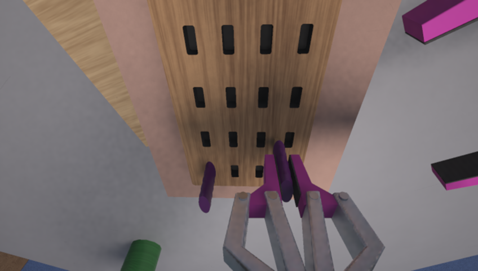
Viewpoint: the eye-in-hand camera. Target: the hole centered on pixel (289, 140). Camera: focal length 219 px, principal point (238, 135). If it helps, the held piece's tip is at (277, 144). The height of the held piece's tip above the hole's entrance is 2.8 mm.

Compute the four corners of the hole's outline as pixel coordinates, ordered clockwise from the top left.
(285, 131), (294, 132), (292, 147), (283, 147)
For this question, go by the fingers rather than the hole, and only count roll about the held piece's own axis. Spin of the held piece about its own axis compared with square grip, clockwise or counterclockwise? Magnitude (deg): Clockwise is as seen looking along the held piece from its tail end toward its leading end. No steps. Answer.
8° counterclockwise
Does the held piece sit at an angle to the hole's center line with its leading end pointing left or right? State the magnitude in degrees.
1° left
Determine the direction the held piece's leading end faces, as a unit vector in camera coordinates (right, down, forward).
[0.01, -0.63, 0.77]
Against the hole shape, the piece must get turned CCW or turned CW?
CW
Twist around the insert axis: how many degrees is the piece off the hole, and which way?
7°, counterclockwise
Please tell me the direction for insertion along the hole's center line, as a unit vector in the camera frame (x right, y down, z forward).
[0.04, -0.63, 0.77]
